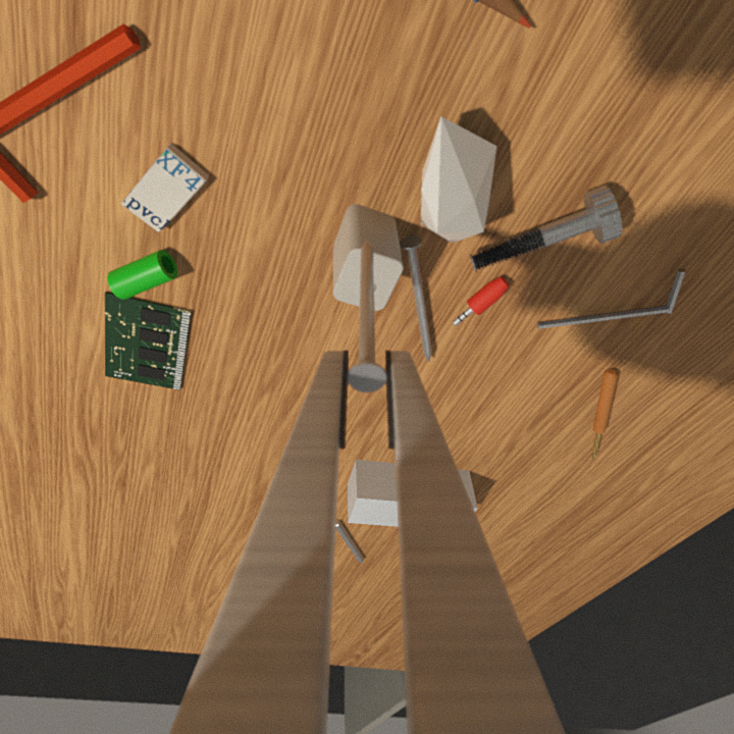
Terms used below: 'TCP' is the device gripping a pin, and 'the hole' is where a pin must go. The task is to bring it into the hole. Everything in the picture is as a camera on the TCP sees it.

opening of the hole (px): (370, 289)
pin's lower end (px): (366, 240)
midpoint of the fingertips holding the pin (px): (367, 354)
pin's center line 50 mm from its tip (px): (366, 316)
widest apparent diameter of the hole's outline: 13 px
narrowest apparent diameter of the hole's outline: 10 px
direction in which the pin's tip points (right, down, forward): [0.00, -0.66, 0.75]
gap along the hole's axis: 4.4 mm
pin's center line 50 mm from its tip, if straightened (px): (373, 320)

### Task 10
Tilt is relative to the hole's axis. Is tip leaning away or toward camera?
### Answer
away

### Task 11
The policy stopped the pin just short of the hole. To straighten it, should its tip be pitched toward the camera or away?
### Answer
Its tip should be pitched toward the camera.

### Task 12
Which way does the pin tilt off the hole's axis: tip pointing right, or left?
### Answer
right

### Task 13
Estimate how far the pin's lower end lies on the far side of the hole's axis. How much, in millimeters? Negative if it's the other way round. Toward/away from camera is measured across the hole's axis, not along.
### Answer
-25.8

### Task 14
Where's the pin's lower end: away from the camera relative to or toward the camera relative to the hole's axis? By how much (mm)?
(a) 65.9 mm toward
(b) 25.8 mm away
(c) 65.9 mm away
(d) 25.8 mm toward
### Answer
d
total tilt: 3 degrees
